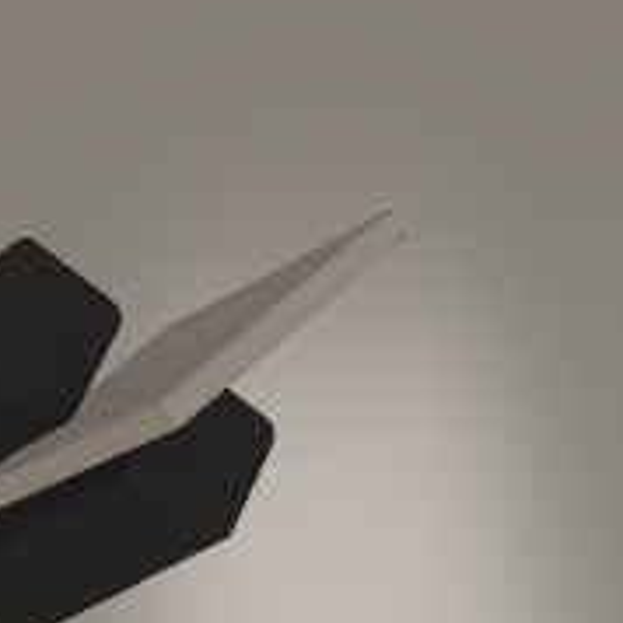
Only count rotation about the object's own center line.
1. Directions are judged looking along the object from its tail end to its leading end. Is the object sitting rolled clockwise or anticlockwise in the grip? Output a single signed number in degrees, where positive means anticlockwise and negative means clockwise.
20
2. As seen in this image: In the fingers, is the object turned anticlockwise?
no
